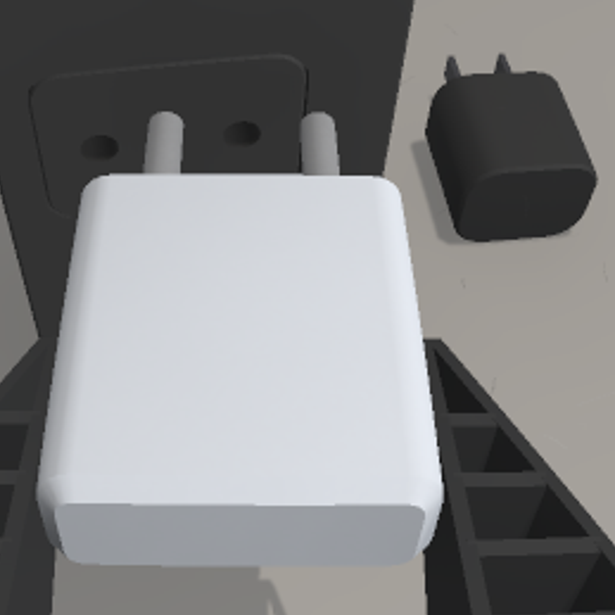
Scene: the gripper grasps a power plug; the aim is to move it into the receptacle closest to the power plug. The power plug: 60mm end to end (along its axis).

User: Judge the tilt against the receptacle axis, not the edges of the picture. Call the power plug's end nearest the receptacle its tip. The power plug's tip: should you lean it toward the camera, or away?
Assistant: toward
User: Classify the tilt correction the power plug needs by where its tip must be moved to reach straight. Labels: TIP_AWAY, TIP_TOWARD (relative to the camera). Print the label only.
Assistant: TIP_TOWARD
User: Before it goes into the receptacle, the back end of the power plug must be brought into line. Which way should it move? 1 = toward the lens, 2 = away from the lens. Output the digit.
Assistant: 2
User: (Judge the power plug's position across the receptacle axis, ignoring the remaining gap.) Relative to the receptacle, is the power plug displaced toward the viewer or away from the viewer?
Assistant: Toward the viewer
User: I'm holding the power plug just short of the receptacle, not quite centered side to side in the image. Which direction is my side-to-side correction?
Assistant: Leftward.
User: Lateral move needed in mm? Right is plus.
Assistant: -9.4 mm
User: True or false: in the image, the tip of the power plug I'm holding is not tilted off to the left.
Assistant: True
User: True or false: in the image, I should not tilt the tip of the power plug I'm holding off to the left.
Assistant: False
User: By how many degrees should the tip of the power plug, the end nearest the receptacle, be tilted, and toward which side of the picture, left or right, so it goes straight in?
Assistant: 7° to the left
